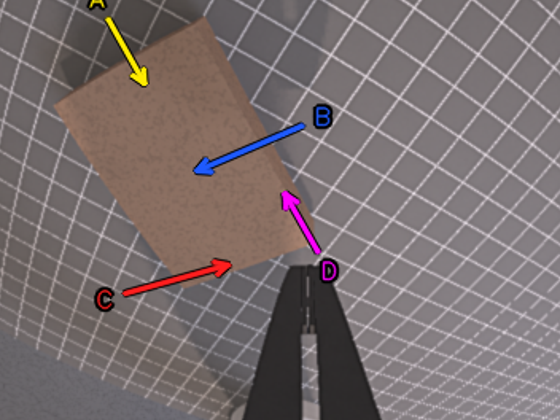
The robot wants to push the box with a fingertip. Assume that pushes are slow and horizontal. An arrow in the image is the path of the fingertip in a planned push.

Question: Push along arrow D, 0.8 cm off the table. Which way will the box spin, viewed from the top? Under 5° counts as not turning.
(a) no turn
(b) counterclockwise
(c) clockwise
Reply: b
